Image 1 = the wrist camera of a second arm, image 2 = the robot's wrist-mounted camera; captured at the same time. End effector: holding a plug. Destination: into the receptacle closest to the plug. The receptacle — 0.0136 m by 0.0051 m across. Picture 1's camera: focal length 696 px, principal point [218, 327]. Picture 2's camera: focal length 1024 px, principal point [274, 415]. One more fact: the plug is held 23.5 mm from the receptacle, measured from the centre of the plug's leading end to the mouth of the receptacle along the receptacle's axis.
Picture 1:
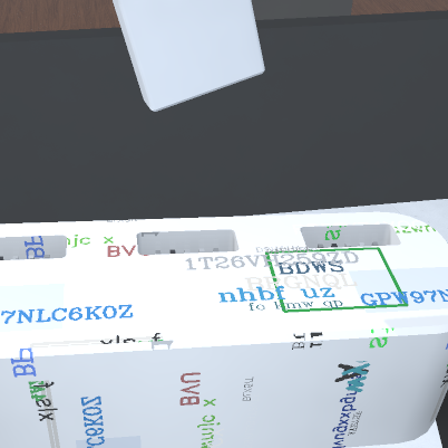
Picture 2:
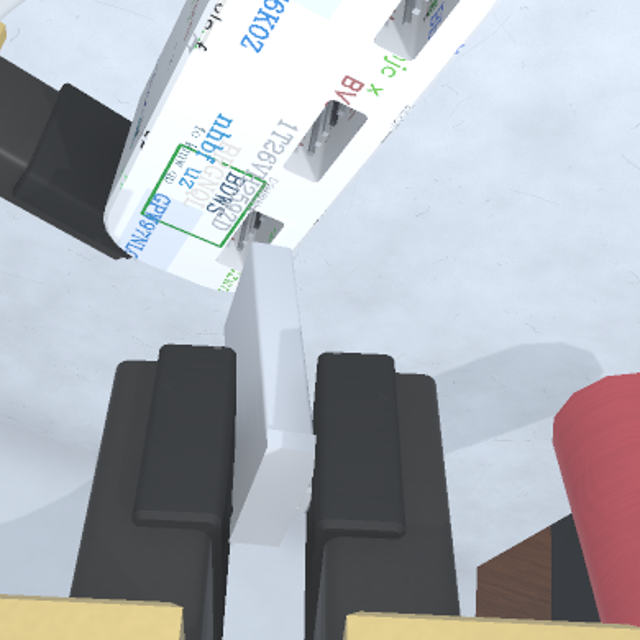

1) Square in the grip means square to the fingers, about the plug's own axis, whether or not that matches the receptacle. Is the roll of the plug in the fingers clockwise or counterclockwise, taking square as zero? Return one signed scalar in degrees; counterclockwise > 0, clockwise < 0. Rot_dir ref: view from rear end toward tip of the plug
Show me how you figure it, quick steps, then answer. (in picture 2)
Across its tip, its midline runs from [236, 285] to [276, 291]
Square in the fingers, that would run from [235, 289] to [277, 288]
So it's rolled about 13° clockwise
Final answer: -13
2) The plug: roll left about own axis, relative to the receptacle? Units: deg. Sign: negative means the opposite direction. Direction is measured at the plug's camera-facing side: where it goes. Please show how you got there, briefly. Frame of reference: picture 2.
Across its tip, its midline runs from [236, 285] to [276, 291]
Matched to the receptacle, that would run from [237, 282] to [275, 294]
So it's rolled about 10° left
Final answer: 10
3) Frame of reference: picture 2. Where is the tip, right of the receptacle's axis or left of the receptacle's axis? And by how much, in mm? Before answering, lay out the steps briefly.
Tip at [256, 288], receptacle at [323, 143]
Gap along the axis ≈ 23.5 mm
Pushed straight in, it lands at [289, 133]
Its miss has a component of 36.2 px left
Scale that way ≈ 8.28 px/mm
Offset = 36.2 / 8.28 = 4.4 mm
Final answer: Left, 4.4 mm
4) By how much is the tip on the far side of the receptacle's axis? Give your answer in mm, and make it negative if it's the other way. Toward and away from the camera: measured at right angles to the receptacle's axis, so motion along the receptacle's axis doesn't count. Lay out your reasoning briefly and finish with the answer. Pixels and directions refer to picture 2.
Picture 2: tip at [256, 288], receptacle at [323, 143]
Picture 1: tip at [204, 87], receptacle at [187, 241]
Let g be the gap along the axis, d the offset away from picture 2's camera, and s the offset to the right in picture 2
s ≈ -4.4 mm
In picture 2 it looks 16.4 mm out along the axis: 0.71 g + 0.7 d + 0.02 s = 16.4
In picture 1 it looks 1.4 mm across the axis (right is positive): 0.91 d - 0.42 s = 1.4
Solving: g = 23.7 mm, d = -0.5 mm
Final answer: -0.5
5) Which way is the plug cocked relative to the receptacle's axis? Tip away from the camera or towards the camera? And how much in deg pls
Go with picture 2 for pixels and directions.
Away, 13°
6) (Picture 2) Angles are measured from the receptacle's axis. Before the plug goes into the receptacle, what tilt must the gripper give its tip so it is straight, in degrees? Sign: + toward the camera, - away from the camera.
+13°
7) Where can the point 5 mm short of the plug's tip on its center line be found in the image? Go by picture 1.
[192, 40]
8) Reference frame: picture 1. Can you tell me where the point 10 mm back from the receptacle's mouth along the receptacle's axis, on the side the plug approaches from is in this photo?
[189, 176]
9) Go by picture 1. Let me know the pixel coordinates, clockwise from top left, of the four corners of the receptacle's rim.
[136, 232], [234, 229], [239, 251], [138, 255]
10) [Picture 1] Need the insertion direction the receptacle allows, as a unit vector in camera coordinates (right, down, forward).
[-0.05, 0.73, 0.68]
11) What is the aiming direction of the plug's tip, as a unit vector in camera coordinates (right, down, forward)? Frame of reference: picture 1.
[0.24, 0.76, 0.60]
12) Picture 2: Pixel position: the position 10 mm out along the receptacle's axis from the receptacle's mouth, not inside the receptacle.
[312, 205]
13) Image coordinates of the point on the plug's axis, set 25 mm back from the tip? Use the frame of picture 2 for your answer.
[271, 468]
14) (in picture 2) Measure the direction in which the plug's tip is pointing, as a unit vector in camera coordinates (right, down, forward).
[-0.07, -0.75, 0.66]
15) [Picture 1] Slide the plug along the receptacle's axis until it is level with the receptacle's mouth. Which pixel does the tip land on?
[197, 261]
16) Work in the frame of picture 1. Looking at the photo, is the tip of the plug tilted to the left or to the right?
To the right.
